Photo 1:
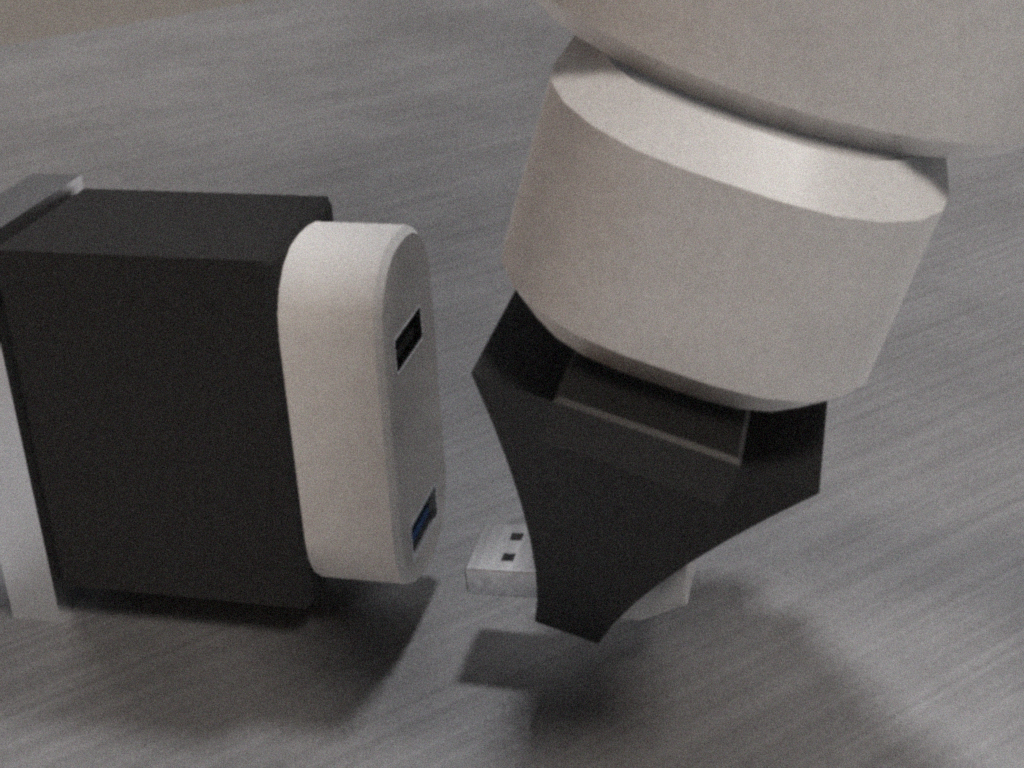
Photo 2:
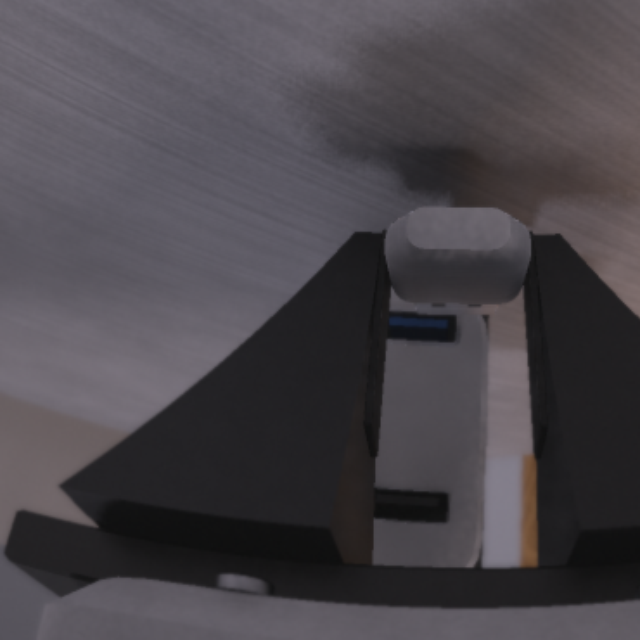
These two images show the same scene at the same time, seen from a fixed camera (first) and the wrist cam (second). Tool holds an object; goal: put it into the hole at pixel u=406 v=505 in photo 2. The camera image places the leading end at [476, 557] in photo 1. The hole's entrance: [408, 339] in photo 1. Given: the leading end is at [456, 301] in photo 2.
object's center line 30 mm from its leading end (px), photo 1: [682, 569]
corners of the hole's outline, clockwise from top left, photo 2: [366, 487], [448, 492], [447, 523], [364, 517]
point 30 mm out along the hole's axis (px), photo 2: [392, 492]
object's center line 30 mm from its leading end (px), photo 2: [458, 231]
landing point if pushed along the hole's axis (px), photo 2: [456, 319]
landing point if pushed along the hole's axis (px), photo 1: [413, 552]

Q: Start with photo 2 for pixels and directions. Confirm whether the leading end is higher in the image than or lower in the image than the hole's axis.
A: higher

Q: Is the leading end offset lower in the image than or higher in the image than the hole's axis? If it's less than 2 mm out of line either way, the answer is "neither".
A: higher

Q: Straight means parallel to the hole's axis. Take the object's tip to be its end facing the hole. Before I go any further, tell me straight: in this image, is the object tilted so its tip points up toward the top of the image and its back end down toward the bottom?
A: Yes

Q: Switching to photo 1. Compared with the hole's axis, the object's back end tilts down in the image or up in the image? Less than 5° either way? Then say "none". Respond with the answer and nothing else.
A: none
